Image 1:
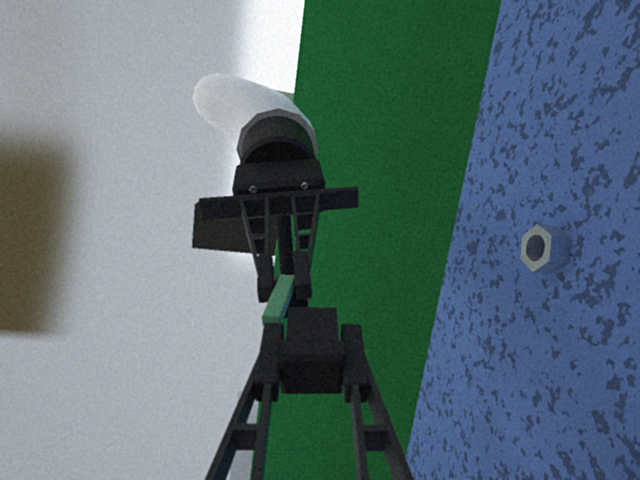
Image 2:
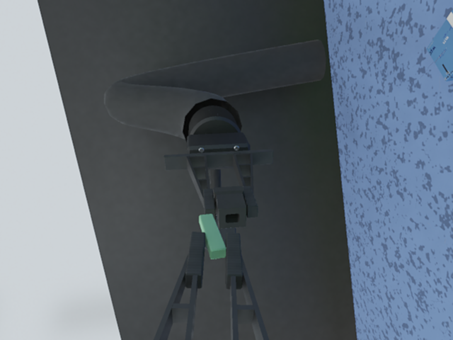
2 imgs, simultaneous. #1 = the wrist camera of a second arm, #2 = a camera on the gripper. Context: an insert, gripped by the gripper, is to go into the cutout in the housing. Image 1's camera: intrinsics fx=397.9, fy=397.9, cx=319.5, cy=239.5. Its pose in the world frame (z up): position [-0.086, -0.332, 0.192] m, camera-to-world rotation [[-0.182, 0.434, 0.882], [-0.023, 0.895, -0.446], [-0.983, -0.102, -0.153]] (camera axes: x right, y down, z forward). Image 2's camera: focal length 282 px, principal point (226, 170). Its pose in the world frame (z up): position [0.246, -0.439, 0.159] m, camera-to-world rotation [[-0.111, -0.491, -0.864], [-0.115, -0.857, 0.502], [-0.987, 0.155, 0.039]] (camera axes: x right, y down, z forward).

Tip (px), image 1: (270, 321)
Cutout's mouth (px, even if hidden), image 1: (312, 322)
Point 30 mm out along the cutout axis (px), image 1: (312, 278)
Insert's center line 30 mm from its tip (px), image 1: (285, 285)
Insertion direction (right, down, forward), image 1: [0.01, 0.50, -0.87]
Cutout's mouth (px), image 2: (232, 218)
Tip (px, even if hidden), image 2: (205, 218)
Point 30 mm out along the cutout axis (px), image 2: (239, 249)
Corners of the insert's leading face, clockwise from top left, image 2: (200, 215), (211, 214), (211, 221), (200, 222)
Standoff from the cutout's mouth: 9.8 mm
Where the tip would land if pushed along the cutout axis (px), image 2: (205, 209)
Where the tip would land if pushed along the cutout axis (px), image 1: (268, 338)
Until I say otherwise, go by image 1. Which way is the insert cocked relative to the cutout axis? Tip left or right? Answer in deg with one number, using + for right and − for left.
-9
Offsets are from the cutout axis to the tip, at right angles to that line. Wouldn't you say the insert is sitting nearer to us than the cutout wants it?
No
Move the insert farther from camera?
No
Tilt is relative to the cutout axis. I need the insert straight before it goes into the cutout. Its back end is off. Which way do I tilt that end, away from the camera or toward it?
Toward the camera.
